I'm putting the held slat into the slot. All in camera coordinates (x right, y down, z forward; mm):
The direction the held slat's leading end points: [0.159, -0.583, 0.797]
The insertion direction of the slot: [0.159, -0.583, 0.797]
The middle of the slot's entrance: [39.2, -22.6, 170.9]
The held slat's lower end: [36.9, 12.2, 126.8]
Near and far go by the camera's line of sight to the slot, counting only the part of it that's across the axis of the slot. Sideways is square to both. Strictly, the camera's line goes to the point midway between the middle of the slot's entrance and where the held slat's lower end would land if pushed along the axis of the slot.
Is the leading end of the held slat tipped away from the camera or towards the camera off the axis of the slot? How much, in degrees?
0°

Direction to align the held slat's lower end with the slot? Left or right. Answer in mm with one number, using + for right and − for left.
-6

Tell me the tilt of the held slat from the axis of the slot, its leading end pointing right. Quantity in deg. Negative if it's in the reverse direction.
0

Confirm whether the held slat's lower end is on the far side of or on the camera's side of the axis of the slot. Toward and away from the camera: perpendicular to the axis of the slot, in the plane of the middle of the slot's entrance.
far side
